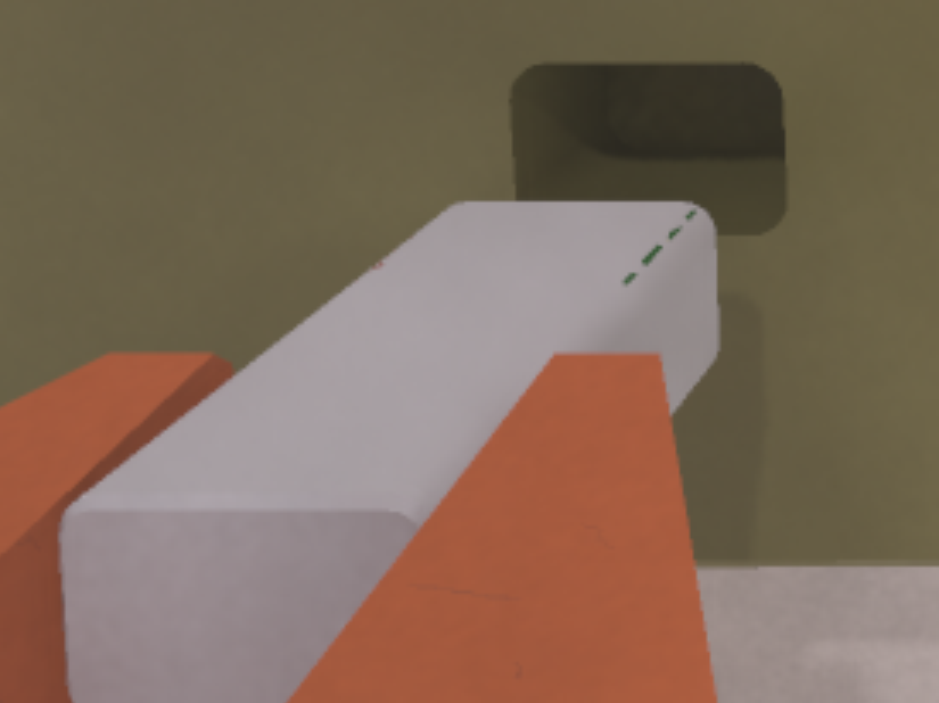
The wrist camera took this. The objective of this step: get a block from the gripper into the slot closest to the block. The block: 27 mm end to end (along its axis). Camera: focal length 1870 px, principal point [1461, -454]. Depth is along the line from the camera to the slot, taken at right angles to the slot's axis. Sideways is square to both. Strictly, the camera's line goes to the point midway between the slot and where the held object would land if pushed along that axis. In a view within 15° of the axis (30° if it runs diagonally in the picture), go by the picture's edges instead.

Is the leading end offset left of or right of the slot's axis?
Right
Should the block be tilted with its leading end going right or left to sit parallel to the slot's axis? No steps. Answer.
Left
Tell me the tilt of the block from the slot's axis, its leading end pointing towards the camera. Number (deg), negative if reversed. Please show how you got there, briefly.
If it were straight, the block would be seen about 36° from end-on
It's seen about 35° from end-on
Its rear end leans 36 - 35 = 1° towards the camera, so its leading end points away from the camera
=> -1
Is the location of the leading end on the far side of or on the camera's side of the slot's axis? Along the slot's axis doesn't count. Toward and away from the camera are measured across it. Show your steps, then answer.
Leading end at [581, 284], slot at [649, 150]
Gap along the axis ≈ 9.4 mm
Pushed straight in, it lands at [657, 203]
Its miss has a component of 33.8 px away from the camera
Scale that way ≈ 16.62 px/mm
Offset = 33.8 / 16.62 = 2.0 mm
=> Far side
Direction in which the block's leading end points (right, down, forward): [0.00, -0.07, 1.00]
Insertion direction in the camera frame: [0.00, -0.11, 0.99]
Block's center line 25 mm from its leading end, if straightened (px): [284, 603]
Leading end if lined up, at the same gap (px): [571, 226]
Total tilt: 2 degrees
